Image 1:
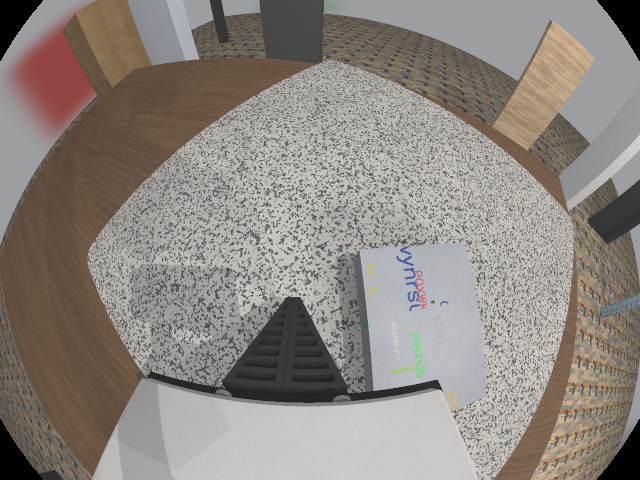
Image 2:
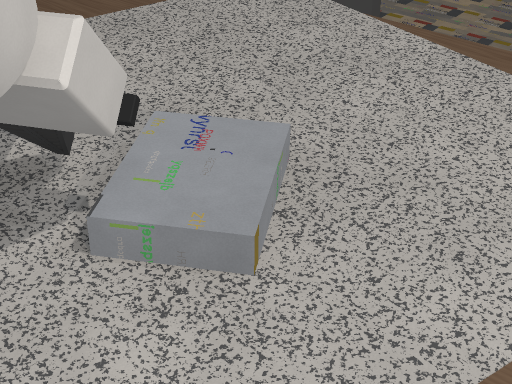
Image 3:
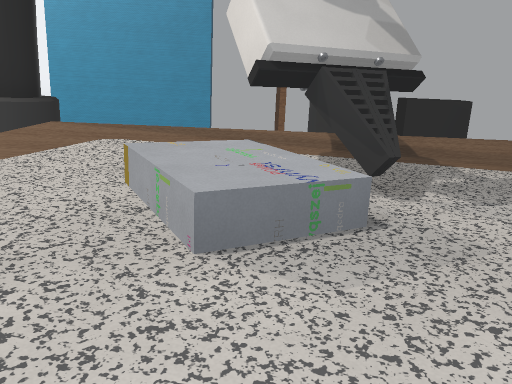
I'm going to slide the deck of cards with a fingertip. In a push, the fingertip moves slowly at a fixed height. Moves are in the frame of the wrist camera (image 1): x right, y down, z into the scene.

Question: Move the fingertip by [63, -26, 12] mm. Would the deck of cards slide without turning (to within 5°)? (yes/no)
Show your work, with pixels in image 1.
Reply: The push goes from [294, 310] to [411, 254].
In image 1, it goes mostly right.
The center of mass is at [424, 332].
The push's line passes above the center of mass.
Pushing right, above the center of mass, turns it clockwise.
Answer: no

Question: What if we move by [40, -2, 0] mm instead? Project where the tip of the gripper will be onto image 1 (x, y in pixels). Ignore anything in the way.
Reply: [376, 305]

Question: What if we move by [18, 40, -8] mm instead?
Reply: [330, 386]

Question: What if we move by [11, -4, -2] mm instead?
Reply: [317, 303]

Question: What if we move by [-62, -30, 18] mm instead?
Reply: [198, 247]
